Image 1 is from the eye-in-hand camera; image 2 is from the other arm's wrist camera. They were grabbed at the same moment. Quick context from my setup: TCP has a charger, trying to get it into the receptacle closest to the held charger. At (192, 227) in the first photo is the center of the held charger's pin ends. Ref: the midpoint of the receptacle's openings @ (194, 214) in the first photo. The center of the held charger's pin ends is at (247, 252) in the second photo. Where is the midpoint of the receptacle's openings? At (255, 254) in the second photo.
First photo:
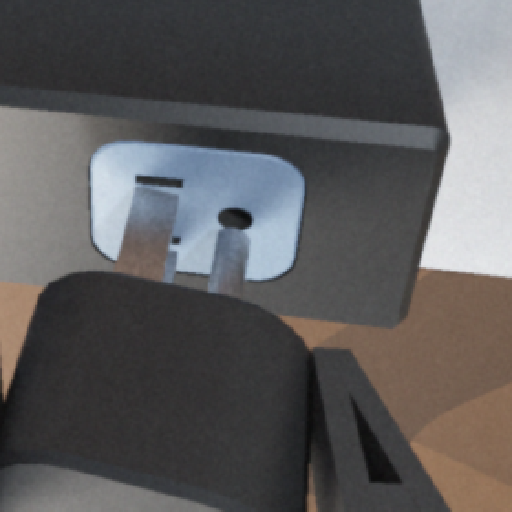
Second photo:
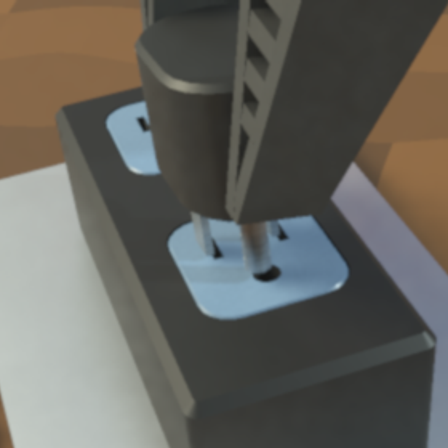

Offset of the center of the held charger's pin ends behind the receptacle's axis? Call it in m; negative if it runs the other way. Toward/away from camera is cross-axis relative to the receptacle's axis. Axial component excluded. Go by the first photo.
0.0015
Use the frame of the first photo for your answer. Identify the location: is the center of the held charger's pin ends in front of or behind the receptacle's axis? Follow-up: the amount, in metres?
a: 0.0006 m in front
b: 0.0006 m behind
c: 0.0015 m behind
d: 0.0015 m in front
c
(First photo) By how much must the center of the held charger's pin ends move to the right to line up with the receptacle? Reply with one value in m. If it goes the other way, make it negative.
0.0000
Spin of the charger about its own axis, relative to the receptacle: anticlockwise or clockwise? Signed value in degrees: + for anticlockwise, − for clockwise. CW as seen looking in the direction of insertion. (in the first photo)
1
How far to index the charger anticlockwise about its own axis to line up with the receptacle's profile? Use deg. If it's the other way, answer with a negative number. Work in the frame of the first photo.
-1
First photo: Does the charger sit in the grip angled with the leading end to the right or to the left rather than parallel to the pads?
right
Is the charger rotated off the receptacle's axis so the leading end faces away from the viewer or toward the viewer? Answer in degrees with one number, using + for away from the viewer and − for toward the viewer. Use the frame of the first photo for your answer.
0
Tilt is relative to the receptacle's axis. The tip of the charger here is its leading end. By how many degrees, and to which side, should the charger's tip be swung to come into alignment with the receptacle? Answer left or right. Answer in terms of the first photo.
6 degrees, left
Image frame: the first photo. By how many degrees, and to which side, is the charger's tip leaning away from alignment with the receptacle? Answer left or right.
6 degrees, right
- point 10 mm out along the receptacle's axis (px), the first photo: (189, 279)
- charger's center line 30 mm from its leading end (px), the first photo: (150, 451)
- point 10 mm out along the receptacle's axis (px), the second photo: (251, 208)
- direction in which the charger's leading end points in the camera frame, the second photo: [0.14, 0.77, 0.62]
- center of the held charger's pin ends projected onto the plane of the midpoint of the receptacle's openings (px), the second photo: (247, 256)
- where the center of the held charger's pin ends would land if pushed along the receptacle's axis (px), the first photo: (193, 221)
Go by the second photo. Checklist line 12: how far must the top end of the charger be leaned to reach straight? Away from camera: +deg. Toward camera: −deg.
-6°
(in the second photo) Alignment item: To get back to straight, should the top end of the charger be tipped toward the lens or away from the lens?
The top end should be tipped 6° toward the lens.
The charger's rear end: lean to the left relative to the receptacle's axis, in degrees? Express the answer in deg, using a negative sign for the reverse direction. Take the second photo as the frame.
2
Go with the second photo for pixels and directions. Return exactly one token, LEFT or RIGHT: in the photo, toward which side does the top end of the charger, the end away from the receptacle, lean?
LEFT
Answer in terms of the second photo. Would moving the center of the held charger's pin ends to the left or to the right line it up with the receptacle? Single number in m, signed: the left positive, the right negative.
-0.0015
